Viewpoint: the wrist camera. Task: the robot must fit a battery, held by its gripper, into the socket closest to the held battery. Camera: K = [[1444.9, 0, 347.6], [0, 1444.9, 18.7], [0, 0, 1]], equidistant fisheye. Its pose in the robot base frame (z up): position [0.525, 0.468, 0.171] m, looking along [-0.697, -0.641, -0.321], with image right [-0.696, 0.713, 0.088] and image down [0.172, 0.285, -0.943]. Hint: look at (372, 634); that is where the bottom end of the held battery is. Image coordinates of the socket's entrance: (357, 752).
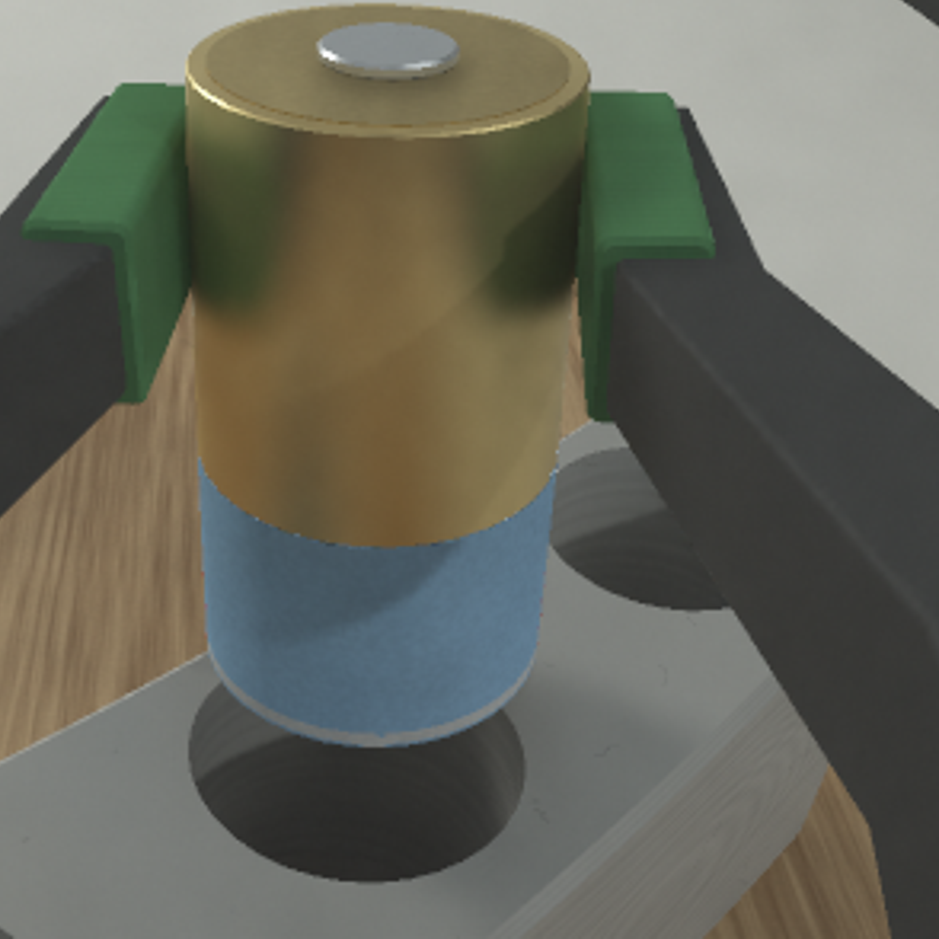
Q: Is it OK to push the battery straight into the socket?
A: Not yet. Tilt the battery's top 4 degrees to the right, pivoting on its tip. Shift the battery 8.2 mm toward the viewer. Then slide it straight in.

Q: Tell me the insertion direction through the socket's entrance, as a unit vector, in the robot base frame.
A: [0.00, 0.00, -1.00]

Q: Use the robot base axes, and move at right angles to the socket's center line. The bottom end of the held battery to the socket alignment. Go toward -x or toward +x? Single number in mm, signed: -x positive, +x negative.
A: -6.3

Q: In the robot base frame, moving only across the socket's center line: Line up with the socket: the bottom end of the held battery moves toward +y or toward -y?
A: +y
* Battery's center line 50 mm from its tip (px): (385, 182)
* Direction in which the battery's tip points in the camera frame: [-0.01, 0.96, 0.29]
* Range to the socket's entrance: 14.9 cm
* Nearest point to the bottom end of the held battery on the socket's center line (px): (366, 690)
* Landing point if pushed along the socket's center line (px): (363, 696)
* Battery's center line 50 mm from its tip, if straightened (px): (429, 191)
